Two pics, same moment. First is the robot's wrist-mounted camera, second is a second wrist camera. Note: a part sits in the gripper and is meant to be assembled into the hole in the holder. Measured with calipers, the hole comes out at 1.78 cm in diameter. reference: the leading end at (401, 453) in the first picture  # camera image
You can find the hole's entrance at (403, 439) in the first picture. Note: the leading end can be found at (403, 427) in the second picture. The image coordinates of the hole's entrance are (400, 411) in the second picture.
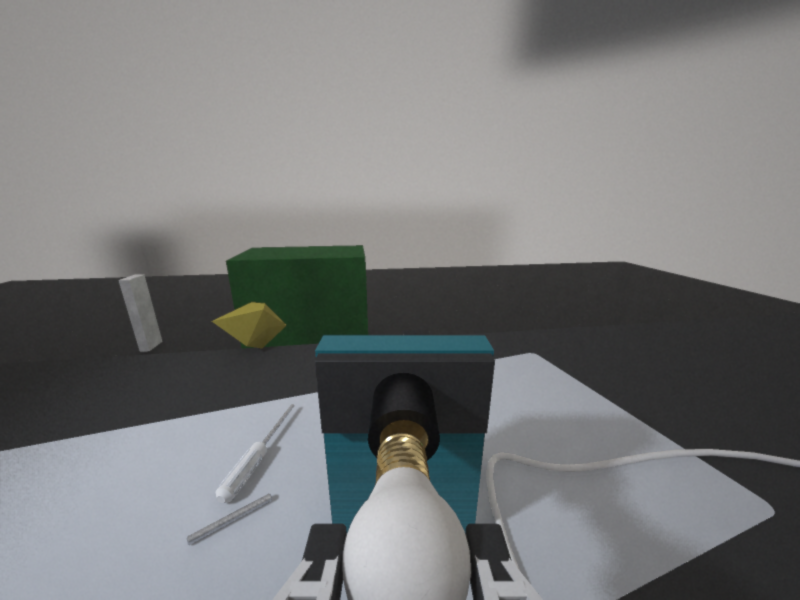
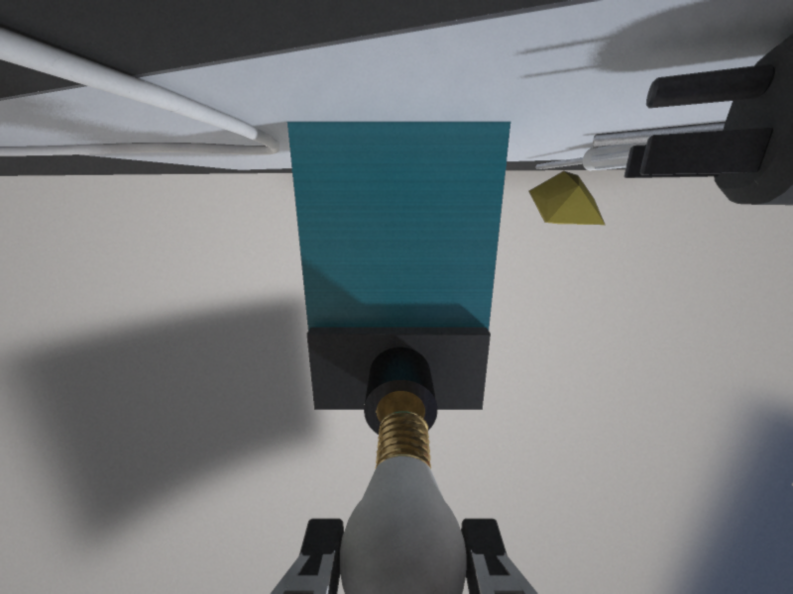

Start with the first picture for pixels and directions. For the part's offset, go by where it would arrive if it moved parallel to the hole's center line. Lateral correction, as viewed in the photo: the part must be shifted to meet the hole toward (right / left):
Right
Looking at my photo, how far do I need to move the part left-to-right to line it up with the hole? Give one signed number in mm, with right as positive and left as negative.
+0.9 mm
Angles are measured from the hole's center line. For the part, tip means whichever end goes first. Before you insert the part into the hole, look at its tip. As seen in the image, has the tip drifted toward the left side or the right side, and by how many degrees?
The left side, 1.6 degrees
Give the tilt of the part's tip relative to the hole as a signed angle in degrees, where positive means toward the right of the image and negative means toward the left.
-1.6°
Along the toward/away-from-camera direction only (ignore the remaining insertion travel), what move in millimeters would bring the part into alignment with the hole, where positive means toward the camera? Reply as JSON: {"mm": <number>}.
{"mm": -0.7}
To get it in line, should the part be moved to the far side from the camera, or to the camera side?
To the far side from the camera, 0.7 mm.
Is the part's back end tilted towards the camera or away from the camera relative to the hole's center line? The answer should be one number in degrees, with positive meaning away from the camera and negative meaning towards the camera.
-7.8
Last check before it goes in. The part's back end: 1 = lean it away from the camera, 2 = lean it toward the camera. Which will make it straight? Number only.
1
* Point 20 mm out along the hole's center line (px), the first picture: (404, 488)
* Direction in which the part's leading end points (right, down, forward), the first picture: [-0.03, -0.19, 0.98]
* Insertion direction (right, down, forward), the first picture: [0.00, -0.32, 0.95]
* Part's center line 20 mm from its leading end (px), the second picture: (403, 486)
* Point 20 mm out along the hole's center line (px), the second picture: (401, 456)
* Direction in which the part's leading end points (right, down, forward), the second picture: [0.03, -0.44, 0.90]
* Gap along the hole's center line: 7.1 mm
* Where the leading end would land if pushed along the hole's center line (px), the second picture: (403, 413)
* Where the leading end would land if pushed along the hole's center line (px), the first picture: (401, 438)
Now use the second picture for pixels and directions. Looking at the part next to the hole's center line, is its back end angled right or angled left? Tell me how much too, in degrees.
1.7° left
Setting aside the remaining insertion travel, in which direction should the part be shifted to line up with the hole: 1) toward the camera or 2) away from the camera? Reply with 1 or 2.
1
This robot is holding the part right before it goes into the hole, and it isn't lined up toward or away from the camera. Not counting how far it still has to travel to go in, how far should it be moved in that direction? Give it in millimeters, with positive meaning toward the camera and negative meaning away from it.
+0.8 mm
